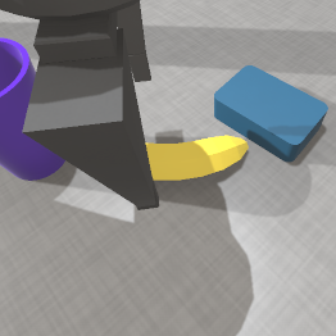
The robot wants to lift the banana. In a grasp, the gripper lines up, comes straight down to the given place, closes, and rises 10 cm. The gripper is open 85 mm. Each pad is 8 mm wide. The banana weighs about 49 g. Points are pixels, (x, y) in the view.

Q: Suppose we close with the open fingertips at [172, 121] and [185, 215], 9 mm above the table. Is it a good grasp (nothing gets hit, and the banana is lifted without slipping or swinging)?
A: Yes
